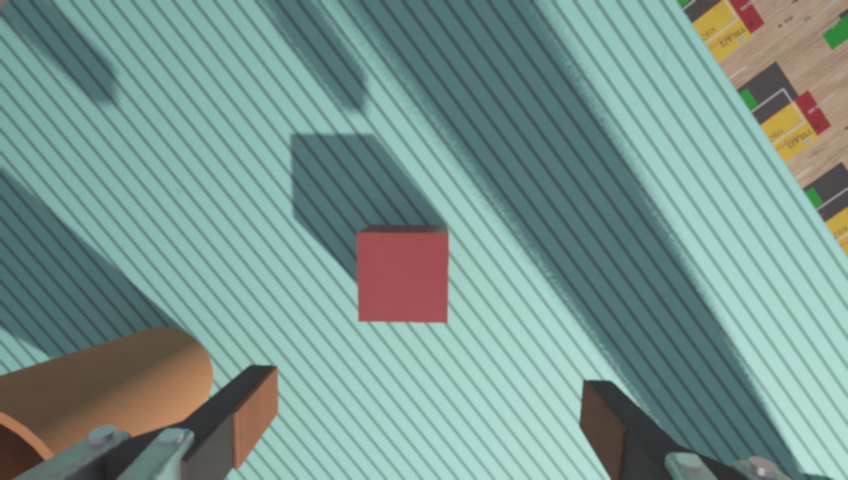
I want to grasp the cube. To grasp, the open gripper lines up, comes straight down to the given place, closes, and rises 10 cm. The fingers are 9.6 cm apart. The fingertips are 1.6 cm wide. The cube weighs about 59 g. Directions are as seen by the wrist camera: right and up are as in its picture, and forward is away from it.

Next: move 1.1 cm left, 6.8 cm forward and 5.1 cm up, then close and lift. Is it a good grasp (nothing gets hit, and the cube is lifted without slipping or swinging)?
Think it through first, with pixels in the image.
Open fingertips: (304, 234) and (503, 241)
Their height above the table: 2.2 cm
Way in: clear.
The fingers overlap it by 1.9 cm from their tips.
Width at the pads: 4.0 cm
Once gripped, the pads press on it head-on.
Weight: about 59 g
Center of mass: (406, 269), 1.7 cm horizontally from the middle of where it's gripped
The pads can hold that.
Answer: Yes
